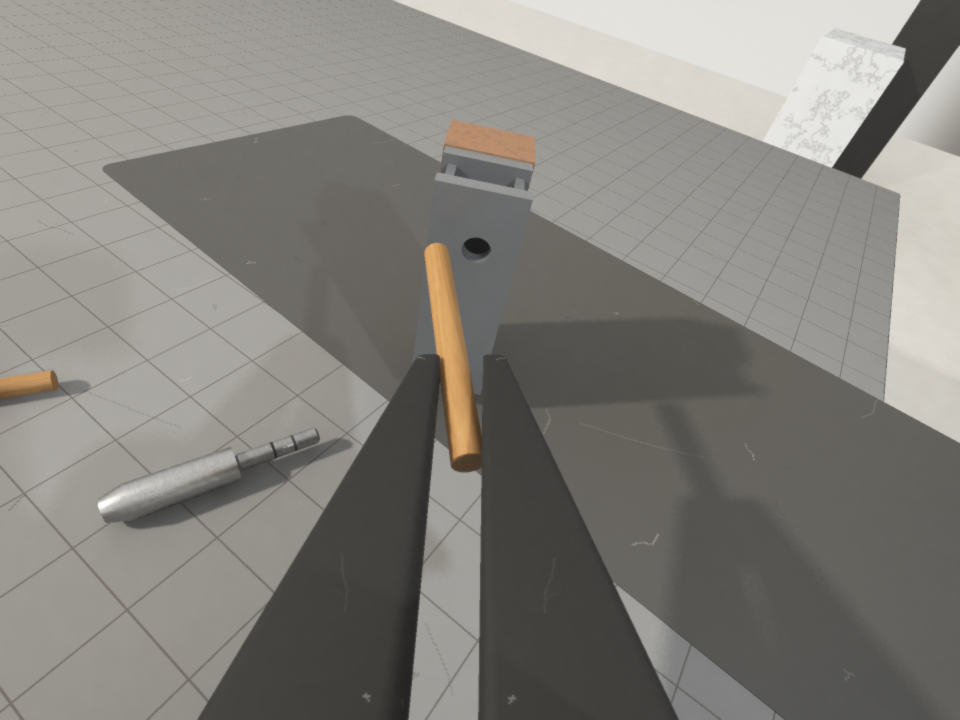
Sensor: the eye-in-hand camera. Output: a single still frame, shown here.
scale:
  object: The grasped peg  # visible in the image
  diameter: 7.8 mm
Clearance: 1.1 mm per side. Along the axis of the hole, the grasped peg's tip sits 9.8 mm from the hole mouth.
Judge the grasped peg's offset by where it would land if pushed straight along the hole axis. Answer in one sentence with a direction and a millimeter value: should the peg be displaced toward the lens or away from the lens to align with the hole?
It should be displaced 1.9 mm away from the lens.

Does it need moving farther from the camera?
Yes.

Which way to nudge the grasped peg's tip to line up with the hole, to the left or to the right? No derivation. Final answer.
right

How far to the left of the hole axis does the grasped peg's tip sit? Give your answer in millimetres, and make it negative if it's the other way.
+12.5

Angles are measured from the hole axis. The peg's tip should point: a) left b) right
b

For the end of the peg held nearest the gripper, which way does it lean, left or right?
right

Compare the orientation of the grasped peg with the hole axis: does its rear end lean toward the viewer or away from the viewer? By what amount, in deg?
1 degree away

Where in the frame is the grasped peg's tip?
(436, 253)

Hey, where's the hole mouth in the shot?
(476, 250)

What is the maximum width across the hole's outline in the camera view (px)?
29

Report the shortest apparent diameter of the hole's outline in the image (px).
25

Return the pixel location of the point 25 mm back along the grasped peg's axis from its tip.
(444, 305)

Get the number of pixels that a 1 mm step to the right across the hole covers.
3.0

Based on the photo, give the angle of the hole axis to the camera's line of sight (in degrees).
32

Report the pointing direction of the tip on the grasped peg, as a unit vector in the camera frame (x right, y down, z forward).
[-0.15, -0.73, 0.67]

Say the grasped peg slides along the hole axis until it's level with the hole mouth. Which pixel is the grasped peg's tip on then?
(440, 237)
